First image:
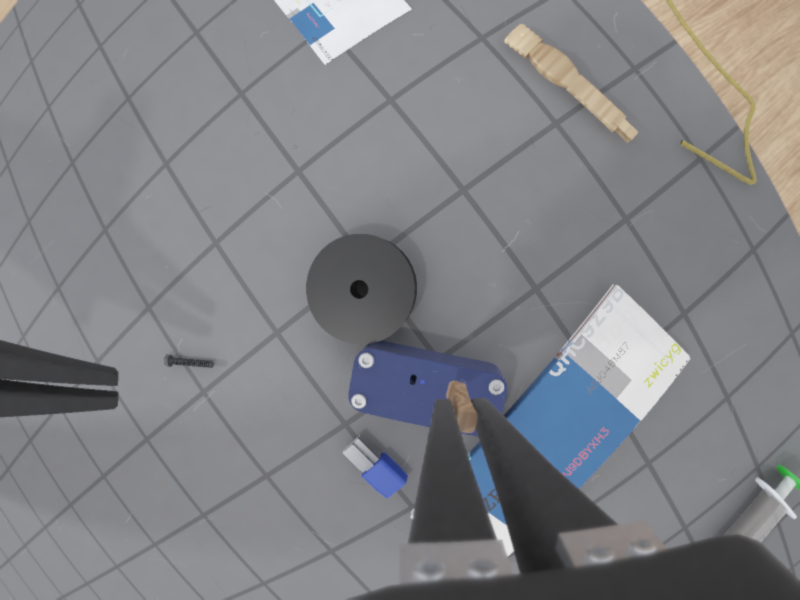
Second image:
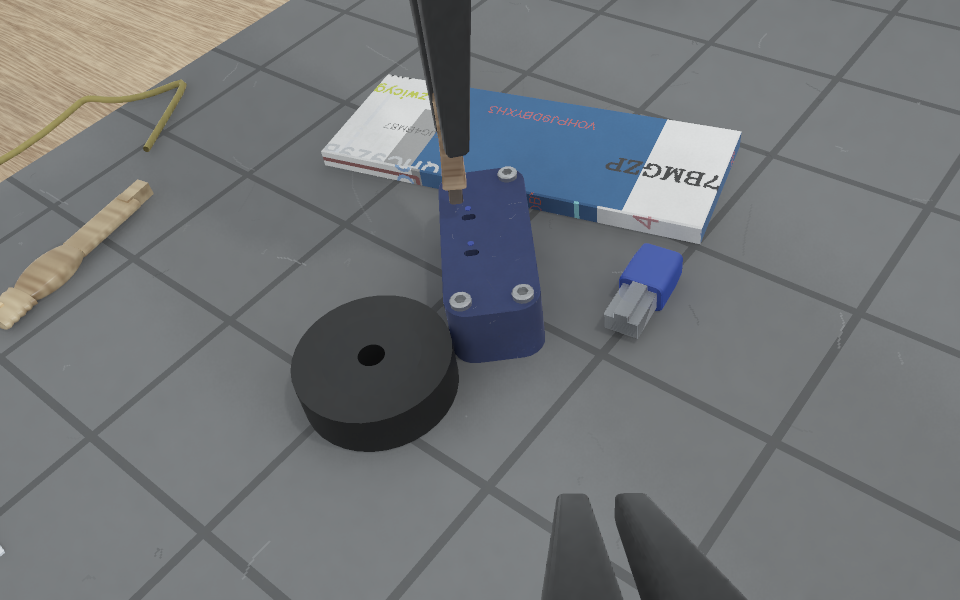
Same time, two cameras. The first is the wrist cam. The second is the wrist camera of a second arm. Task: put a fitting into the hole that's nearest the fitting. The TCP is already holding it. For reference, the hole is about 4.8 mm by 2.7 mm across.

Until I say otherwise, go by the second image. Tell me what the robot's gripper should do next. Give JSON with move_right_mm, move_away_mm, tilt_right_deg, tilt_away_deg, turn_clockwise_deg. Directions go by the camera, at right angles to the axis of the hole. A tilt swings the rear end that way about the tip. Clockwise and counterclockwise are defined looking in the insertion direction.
{"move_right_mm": 3.1, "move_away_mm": -0.4, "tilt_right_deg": -4, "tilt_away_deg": -6, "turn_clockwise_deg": -1}
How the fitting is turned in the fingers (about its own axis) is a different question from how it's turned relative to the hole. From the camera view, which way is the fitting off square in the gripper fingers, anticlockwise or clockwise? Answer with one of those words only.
clockwise
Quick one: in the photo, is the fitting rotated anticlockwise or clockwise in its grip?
It's rotated clockwise in its grip.
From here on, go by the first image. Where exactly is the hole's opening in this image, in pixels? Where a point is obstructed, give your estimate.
x=452, y=387
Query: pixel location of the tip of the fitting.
x=454, y=385
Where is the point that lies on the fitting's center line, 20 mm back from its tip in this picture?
x=460, y=402
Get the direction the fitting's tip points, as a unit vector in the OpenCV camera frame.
[0.00, -0.15, 0.99]
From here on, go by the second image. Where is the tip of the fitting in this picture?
x=456, y=202
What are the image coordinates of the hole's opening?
x=468, y=217
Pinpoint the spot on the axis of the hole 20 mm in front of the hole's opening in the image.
x=460, y=170
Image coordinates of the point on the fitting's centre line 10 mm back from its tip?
x=453, y=176
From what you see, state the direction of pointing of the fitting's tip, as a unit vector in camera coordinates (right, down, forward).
[0.07, 0.76, 0.65]
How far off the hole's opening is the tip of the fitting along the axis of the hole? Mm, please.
7 mm
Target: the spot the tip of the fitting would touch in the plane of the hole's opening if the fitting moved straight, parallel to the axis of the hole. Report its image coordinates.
x=459, y=218
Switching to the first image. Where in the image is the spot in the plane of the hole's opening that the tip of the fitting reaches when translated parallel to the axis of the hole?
x=454, y=380
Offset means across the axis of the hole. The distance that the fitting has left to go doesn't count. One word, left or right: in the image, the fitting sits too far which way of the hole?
right
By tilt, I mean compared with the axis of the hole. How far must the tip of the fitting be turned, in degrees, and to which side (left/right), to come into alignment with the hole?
6 degrees, right
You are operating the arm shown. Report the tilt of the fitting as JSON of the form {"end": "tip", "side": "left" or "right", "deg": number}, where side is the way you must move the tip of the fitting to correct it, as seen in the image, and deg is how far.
{"end": "tip", "side": "right", "deg": 6}
